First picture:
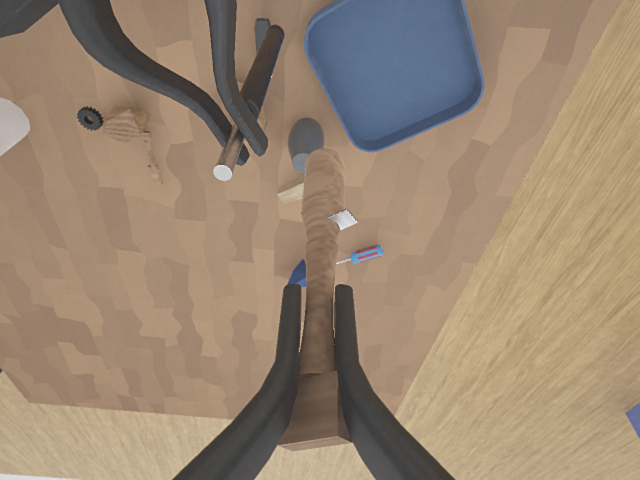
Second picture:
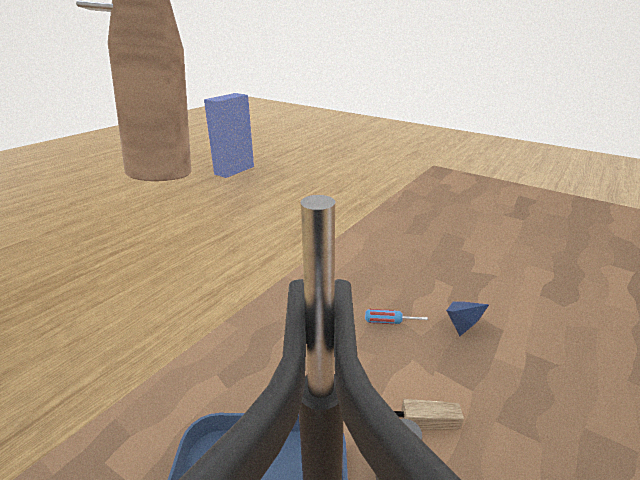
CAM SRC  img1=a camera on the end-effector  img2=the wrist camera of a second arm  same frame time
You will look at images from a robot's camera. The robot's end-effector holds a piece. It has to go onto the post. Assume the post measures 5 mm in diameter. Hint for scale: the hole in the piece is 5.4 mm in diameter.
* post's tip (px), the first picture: (222, 172)
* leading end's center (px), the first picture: (325, 163)
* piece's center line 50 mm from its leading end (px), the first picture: (318, 337)
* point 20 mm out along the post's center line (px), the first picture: (205, 218)
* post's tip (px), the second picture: (317, 201)
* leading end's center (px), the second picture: (159, 173)
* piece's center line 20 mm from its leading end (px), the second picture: (146, 37)
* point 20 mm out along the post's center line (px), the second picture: (315, 47)
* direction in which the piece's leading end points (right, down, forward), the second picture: [-0.07, 0.91, 0.40]
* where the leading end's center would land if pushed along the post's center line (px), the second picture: (160, 177)
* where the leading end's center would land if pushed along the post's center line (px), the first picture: (325, 161)
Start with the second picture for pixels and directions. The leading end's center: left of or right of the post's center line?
left
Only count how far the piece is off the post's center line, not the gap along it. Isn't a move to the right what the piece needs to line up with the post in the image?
Yes
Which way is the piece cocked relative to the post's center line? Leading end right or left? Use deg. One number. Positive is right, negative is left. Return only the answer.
-6
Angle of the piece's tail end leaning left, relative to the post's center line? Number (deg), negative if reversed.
-6
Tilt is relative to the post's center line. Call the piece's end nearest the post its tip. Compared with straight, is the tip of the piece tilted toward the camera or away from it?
The tip is tilted 5° toward the camera.
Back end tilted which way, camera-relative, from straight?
Away from the camera.
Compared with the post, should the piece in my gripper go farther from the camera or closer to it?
It should go closer to the camera.
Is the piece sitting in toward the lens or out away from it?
out
